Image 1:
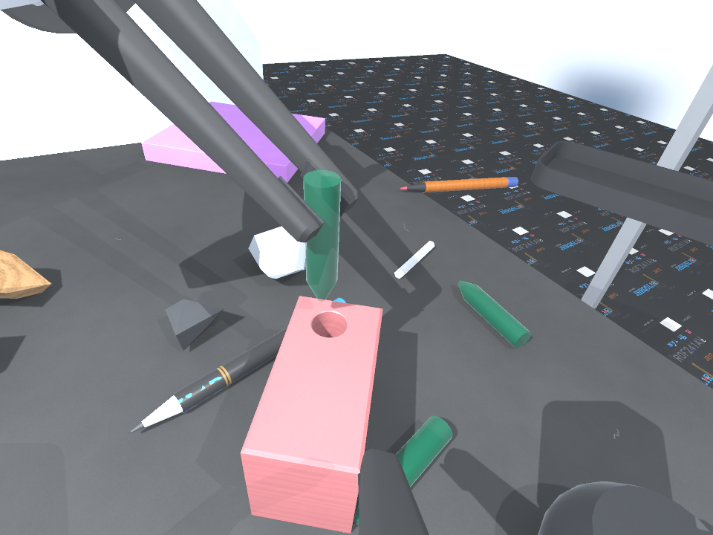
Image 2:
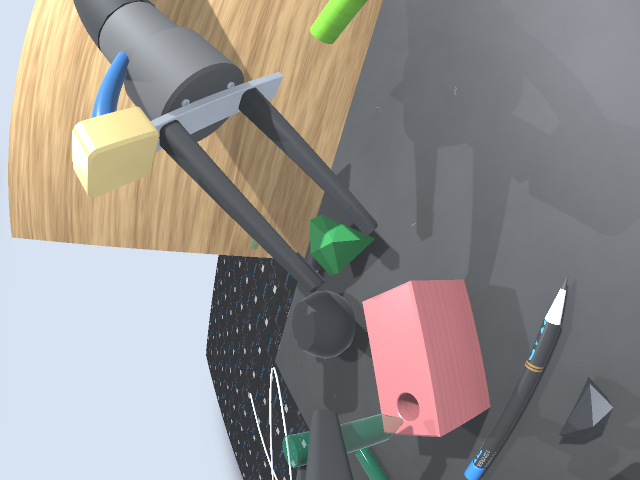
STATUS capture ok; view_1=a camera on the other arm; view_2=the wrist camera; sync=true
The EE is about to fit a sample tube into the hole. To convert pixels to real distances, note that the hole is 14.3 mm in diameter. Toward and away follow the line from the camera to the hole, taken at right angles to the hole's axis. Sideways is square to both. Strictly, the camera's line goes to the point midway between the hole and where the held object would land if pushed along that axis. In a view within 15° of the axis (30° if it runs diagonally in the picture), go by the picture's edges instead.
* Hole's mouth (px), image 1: (329, 323)
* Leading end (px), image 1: (321, 298)
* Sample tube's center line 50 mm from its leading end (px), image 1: (322, 185)
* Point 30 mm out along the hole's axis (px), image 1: (332, 264)
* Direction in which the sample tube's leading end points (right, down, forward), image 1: [-0.06, 0.77, 0.64]
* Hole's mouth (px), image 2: (407, 407)
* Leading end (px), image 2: (400, 421)
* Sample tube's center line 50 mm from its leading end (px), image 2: (296, 450)
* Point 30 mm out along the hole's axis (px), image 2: (355, 425)
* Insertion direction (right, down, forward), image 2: [0.86, 0.08, 0.50]
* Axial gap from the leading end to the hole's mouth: 9.1 mm
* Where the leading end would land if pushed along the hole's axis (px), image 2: (415, 415)
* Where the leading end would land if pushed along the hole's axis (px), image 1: (321, 315)

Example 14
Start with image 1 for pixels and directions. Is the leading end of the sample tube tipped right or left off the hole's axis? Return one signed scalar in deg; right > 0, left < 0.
+1.3

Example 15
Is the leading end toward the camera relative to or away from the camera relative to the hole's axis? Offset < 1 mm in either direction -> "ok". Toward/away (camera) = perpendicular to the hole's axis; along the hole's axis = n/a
Away

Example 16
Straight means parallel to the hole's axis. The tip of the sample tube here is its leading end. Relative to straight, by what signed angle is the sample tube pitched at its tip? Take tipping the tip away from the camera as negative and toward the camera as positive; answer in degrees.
-1.6°

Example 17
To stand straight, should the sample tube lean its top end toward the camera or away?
away

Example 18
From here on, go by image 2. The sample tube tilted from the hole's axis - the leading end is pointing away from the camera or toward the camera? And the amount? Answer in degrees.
Away, 1.5°

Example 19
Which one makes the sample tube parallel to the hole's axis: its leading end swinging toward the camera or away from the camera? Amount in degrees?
Toward, 1.5°
